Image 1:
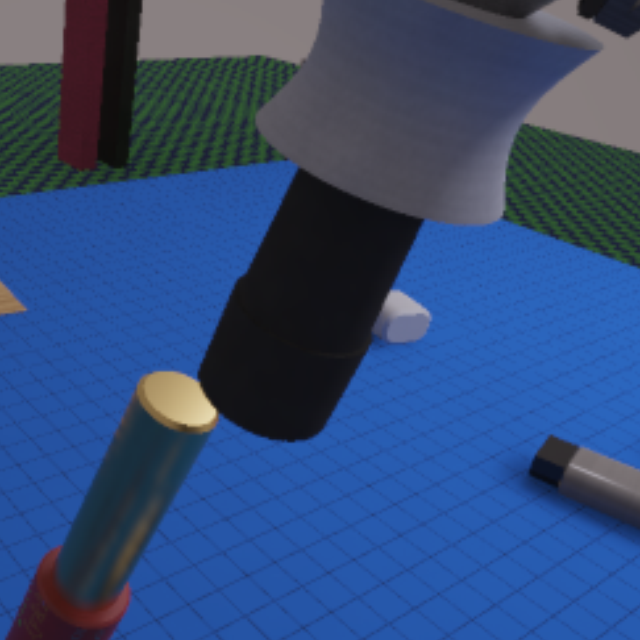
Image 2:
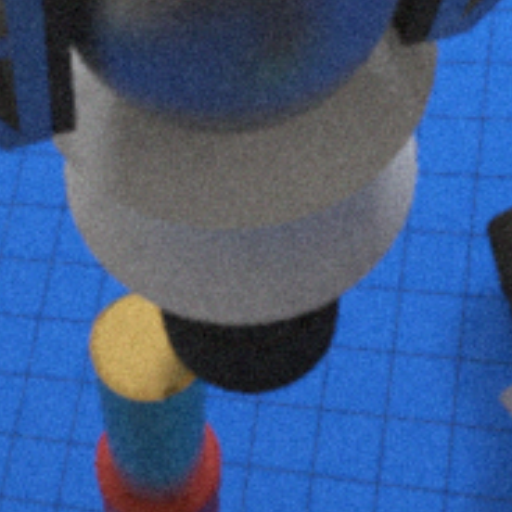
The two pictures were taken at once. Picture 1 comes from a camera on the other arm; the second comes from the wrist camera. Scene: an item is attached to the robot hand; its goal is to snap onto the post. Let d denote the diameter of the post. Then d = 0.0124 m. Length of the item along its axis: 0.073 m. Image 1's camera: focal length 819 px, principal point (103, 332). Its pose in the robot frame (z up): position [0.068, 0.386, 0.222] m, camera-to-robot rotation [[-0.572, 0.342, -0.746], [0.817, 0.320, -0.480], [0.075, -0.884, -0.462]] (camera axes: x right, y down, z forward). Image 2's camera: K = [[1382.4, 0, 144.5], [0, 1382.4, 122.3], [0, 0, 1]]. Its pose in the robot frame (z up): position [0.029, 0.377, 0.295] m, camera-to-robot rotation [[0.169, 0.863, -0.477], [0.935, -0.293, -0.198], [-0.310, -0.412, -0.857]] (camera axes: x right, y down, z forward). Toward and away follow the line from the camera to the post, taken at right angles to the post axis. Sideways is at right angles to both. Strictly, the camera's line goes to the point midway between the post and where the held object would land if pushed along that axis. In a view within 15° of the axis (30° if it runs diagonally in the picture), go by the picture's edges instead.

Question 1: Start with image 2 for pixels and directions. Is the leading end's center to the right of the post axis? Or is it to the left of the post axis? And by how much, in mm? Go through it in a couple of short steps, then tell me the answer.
Leading end at (249, 309), post at (148, 340)
Gap along the axis ≈ 9.7 mm
Pushed straight on, it lands at (246, 344)
Its miss has a component of 98.1 px to the right
Scale that way ≈ 9.64 px/mm
Offset = 98.1 / 9.64 = 10.2 mm
Answer: right, 10.2 mm
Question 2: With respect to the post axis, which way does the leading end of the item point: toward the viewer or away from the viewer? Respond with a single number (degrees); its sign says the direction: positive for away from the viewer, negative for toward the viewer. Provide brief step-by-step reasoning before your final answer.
If it were straight, the item would be seen about 22° from end-on
It's seen about 21° from end-on
Its back end leans 22 - 21 = 1° toward the viewer, so its leading end points away from the viewer
Answer: 1
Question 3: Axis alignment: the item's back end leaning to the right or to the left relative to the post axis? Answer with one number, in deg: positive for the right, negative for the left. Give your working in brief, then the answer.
Leading end at (249, 309)
50 mm back along its center line: (229, 41)
If it were straight, that would be at (275, 25)
The difference has a component of 45.8 px to the left
At about 15.2 px/mm, that's 45.8 / 15.2 = 3.0 mm
Its back end leans asin(3.0 / 50) = 3° that way, so its leading end points to the right
Answer: -3
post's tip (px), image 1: (180, 397)
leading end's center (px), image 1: (261, 395)
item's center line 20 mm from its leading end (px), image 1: (326, 263)
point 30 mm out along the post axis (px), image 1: (273, 216)
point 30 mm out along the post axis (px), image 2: (137, 215)
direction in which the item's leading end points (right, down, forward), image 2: [0.09, 0.47, 0.88]
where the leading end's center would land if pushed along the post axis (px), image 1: (230, 447)
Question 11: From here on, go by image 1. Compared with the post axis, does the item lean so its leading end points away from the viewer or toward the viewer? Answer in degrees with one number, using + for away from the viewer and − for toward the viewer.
0
